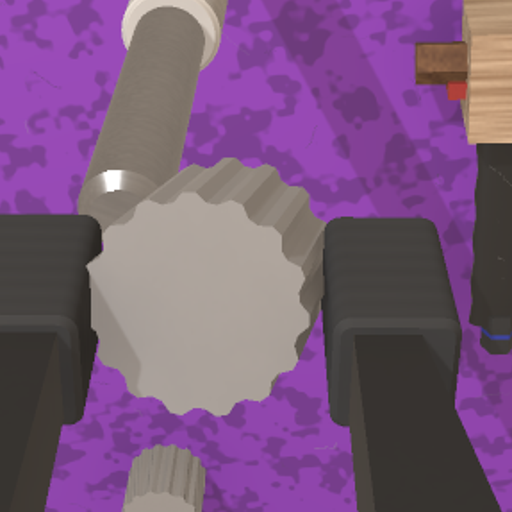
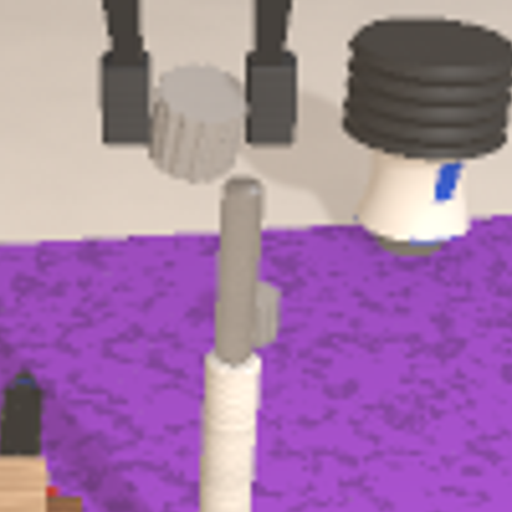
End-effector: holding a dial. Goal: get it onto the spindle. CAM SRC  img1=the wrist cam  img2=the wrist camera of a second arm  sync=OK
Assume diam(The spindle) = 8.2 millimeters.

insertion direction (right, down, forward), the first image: [0.03, -0.52, 0.85]
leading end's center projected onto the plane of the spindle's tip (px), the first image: (237,222)
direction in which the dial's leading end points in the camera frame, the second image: [-0.17, 0.63, 0.76]
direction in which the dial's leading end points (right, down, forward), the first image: [0.16, -0.21, 0.96]
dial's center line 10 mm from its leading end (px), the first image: (207,289)
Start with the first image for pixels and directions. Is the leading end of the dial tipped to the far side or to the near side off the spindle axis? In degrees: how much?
17.2° to the far side
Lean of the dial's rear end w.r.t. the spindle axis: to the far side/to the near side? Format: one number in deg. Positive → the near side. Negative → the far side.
17.2
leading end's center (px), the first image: (233,257)
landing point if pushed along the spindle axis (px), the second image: (190,179)
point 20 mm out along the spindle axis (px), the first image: (82,359)
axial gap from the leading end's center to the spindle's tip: 5.4 mm
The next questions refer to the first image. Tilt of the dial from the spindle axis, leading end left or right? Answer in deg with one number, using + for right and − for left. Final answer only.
11.0
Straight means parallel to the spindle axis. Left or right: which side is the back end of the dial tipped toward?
Left
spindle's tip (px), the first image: (121,217)
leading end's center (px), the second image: (191,152)
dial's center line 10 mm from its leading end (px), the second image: (200,112)
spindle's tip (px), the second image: (243,181)
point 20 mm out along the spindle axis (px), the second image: (249,81)
